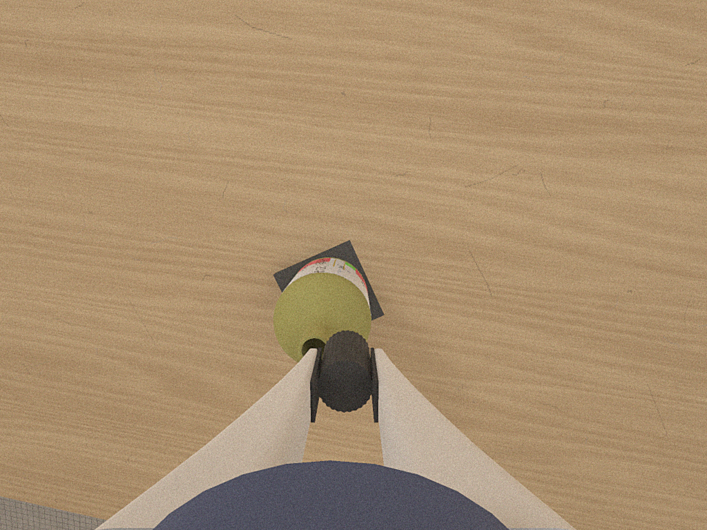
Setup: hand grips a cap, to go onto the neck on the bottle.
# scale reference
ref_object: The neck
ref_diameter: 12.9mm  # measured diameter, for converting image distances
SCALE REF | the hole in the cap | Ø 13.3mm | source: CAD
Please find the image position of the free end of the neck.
(314, 350)
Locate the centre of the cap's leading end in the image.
(346, 351)
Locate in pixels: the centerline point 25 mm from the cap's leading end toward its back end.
(345, 382)
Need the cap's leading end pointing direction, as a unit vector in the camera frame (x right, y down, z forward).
[0.00, -0.16, 0.99]
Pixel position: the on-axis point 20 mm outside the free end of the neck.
(308, 372)
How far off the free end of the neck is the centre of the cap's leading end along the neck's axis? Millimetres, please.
10.6 mm
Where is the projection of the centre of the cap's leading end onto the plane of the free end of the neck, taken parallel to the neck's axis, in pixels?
(347, 341)
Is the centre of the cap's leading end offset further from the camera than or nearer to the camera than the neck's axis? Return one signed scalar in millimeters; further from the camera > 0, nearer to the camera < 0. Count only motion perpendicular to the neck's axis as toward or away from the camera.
-5.9
